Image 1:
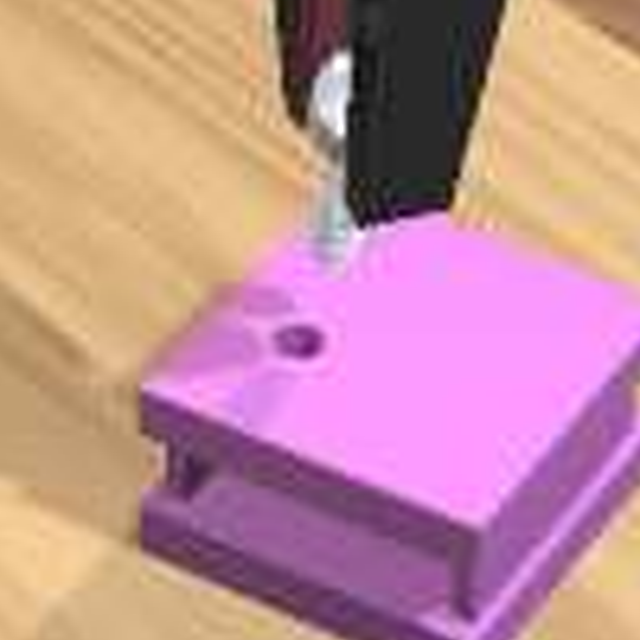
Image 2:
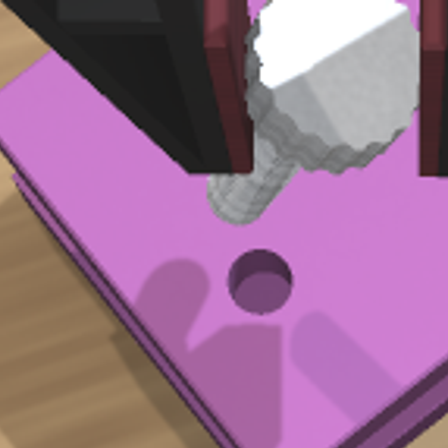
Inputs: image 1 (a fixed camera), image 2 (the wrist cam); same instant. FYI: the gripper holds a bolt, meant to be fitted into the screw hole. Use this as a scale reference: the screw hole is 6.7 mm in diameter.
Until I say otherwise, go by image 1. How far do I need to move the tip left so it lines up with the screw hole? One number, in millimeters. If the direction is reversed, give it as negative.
4
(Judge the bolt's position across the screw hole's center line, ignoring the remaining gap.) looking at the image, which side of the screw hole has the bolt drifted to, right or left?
right
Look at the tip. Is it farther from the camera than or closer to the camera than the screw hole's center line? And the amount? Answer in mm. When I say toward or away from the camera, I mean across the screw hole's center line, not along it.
Farther, 3 mm
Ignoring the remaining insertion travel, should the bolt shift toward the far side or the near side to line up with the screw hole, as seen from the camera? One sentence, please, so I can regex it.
It should shift toward the near side.
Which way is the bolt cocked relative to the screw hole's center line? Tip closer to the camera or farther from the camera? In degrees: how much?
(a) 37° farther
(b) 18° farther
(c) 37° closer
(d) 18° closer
b
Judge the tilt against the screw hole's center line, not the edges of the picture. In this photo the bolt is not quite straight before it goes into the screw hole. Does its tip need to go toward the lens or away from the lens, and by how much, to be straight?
Toward the lens, 18°
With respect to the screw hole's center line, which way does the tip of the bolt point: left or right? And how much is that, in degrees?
Left, 7°
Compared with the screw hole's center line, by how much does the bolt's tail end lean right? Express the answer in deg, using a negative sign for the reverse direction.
7
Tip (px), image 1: (330, 250)
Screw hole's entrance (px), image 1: (297, 341)
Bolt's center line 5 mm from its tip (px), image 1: (336, 227)
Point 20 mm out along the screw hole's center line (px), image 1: (302, 214)
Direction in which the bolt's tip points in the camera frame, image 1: [-0.11, 0.60, 0.79]
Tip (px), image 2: (235, 195)
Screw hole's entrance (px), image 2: (260, 281)
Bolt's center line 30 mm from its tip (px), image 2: (331, 72)
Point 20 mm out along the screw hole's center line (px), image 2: (244, 214)
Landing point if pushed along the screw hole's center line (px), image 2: (245, 237)
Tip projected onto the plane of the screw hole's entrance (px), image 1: (327, 327)
